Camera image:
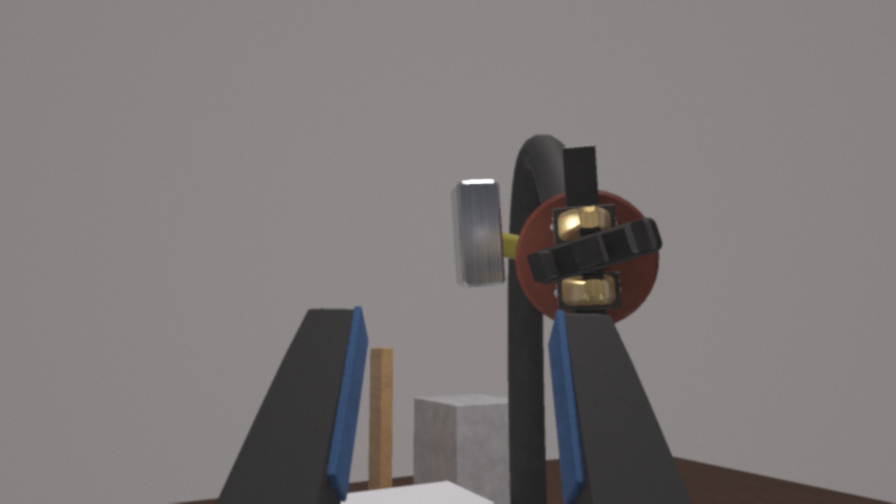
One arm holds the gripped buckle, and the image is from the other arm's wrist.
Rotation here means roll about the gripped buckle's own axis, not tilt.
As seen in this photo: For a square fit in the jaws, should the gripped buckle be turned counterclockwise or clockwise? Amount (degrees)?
Clockwise, 14°

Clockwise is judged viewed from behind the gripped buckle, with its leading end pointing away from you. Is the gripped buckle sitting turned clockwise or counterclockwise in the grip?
Clockwise

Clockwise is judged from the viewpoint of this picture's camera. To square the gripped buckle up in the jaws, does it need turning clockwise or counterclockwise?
Clockwise
